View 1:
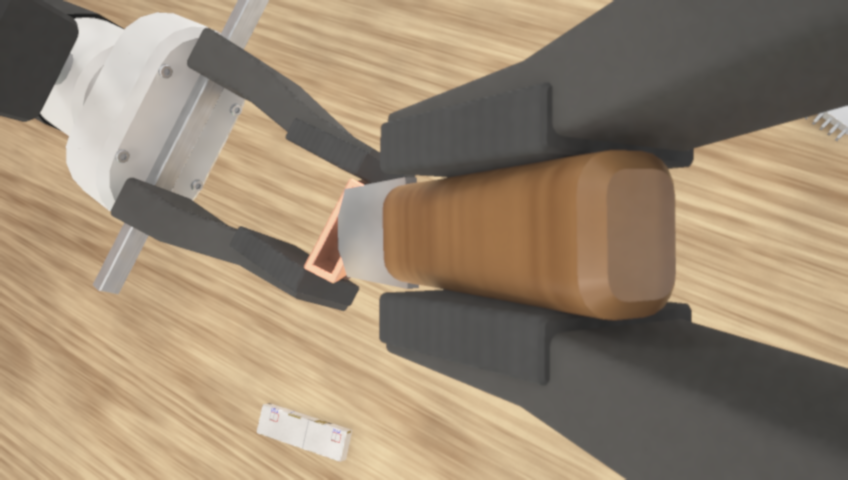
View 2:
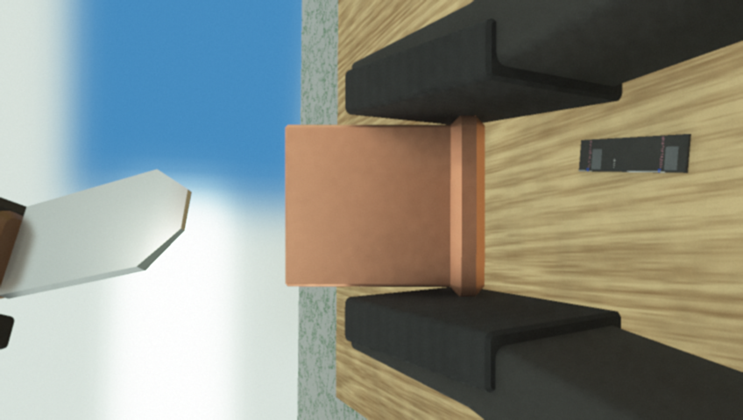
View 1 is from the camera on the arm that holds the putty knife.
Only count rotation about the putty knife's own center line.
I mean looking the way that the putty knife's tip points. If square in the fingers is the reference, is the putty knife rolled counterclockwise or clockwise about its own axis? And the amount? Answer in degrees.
2° counterclockwise

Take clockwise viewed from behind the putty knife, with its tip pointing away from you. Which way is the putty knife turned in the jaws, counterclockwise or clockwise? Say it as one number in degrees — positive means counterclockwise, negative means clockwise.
2

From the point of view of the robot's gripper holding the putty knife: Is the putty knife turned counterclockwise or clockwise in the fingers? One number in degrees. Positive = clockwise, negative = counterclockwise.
-2
